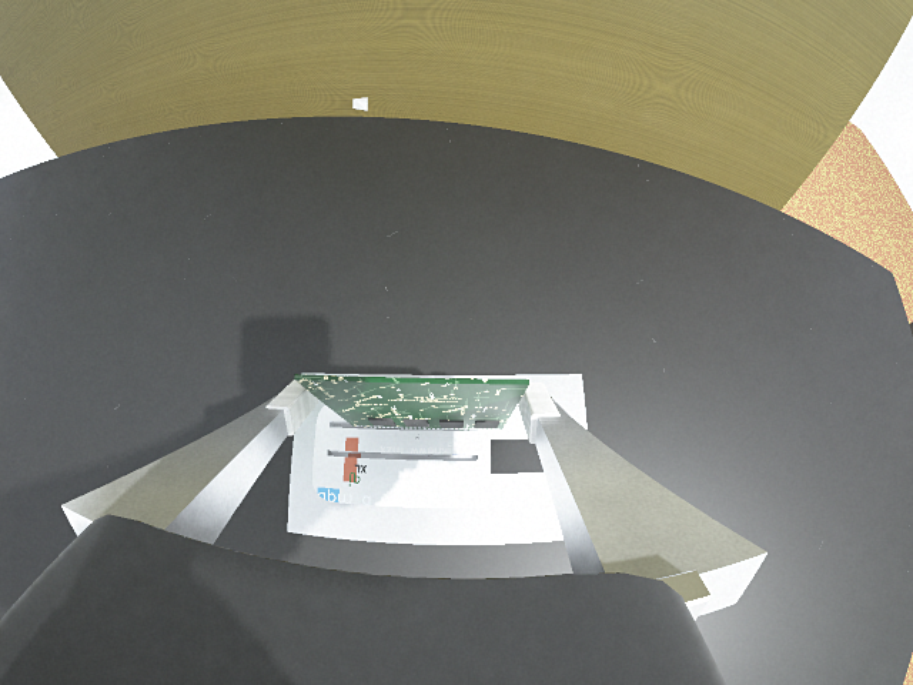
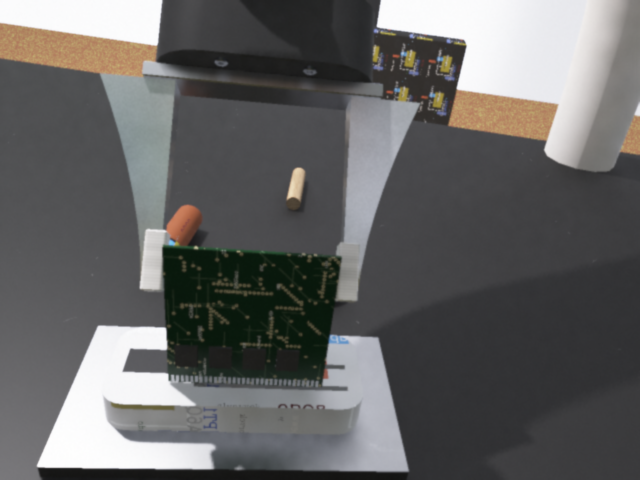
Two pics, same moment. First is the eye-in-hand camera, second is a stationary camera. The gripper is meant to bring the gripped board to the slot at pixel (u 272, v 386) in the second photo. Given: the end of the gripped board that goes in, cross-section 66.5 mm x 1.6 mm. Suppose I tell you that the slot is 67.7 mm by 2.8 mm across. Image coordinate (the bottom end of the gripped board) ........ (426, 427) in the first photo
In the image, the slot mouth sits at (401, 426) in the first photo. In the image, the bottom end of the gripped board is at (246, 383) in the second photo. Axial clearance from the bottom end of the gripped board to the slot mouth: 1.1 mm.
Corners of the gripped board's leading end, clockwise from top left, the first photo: (356, 423), (499, 426), (499, 430), (356, 426)
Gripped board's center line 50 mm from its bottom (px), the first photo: (414, 398)
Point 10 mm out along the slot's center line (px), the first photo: (398, 422)
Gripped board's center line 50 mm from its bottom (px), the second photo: (251, 291)
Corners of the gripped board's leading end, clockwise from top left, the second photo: (171, 379), (319, 384), (319, 387), (171, 381)
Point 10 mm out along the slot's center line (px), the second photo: (273, 369)
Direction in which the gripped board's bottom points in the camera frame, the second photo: [-0.11, 0.85, 0.51]
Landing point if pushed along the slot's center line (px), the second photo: (246, 385)
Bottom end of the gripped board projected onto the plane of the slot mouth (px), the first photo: (426, 428)

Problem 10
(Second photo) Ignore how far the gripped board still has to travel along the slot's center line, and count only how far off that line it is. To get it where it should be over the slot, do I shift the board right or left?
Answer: right

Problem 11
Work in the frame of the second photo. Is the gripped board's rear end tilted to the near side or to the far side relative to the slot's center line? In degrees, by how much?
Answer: 0°

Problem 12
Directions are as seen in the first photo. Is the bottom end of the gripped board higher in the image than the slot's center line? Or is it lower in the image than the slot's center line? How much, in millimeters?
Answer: Lower, 0.3 mm

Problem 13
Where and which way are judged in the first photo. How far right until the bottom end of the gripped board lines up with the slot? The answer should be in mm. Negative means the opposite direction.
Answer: -11.3

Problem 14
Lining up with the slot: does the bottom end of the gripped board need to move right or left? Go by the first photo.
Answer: Left
